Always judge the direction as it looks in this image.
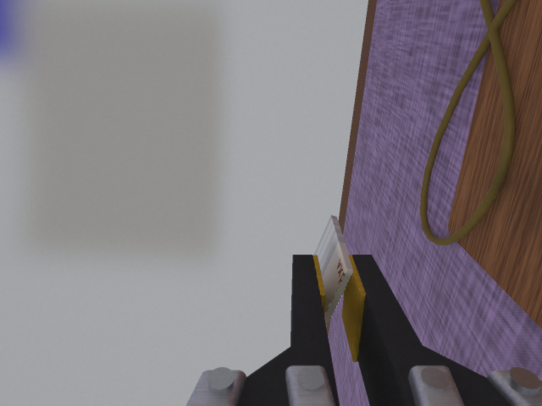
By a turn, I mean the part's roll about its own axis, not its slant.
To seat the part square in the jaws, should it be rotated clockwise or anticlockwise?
anticlockwise
